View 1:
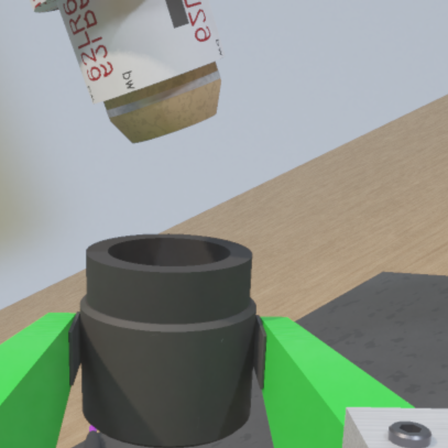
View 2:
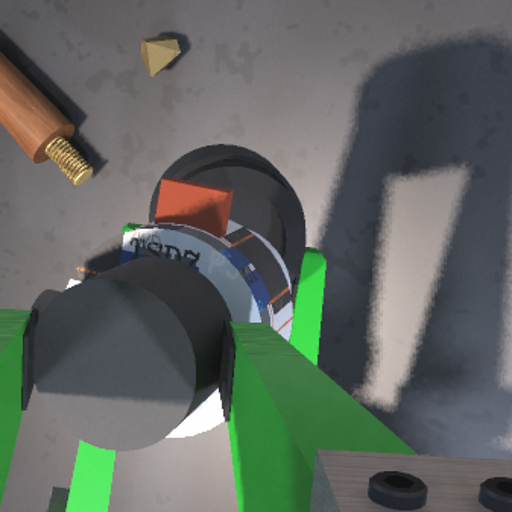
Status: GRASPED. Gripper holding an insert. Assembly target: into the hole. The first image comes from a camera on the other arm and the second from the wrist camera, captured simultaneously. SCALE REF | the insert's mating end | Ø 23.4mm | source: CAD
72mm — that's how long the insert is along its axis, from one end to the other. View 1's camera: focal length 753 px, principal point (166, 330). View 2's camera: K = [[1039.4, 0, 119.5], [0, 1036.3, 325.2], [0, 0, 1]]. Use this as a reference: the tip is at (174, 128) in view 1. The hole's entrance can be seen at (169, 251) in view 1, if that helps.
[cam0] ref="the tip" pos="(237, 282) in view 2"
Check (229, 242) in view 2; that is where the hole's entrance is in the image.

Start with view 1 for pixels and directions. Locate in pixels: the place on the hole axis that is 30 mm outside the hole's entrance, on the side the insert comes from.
(171, 107)
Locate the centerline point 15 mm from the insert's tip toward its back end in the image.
(149, 52)
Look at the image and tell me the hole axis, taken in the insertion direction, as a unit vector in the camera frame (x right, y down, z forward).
[-0.02, 0.94, 0.33]
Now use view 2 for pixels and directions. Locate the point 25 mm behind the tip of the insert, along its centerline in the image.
(203, 305)
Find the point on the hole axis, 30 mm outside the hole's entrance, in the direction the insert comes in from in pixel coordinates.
(239, 269)
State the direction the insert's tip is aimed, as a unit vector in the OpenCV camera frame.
[0.37, -0.22, 0.90]
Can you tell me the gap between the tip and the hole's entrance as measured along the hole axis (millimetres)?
26.1
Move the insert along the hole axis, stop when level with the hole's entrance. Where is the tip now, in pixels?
(229, 257)
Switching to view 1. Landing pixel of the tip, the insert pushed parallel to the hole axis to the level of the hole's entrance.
(171, 255)
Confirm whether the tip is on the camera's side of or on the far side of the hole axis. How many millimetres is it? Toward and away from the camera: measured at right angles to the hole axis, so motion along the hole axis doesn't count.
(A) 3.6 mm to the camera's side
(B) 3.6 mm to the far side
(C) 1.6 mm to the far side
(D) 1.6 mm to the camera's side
A
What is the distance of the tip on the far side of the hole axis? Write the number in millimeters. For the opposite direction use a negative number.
-3.6
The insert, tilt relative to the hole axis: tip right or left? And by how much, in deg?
20 deg right
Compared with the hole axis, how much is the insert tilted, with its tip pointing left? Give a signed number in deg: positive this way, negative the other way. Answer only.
-20
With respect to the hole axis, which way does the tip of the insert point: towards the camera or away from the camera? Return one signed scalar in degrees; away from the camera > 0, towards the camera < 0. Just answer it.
1
